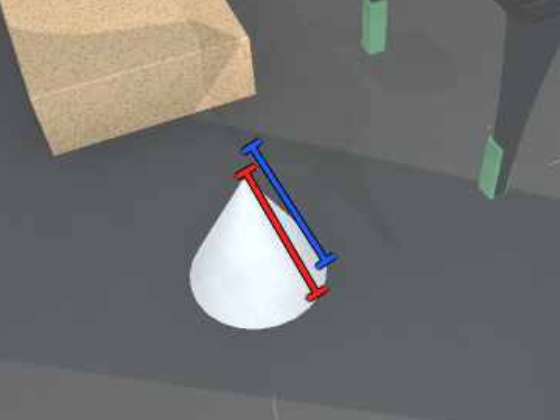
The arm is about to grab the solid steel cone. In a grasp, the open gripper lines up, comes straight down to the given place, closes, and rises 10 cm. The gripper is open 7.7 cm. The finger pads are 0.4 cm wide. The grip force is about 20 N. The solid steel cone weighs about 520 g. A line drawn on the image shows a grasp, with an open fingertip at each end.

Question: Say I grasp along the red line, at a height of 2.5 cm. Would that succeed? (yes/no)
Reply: no
